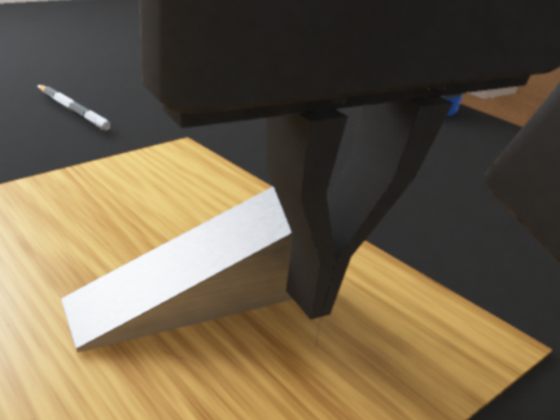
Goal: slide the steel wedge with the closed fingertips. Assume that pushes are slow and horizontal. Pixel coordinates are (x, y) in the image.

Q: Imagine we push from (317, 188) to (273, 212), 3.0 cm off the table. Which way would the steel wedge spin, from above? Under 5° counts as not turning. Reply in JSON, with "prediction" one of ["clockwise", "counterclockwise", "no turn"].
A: {"prediction": "no turn"}
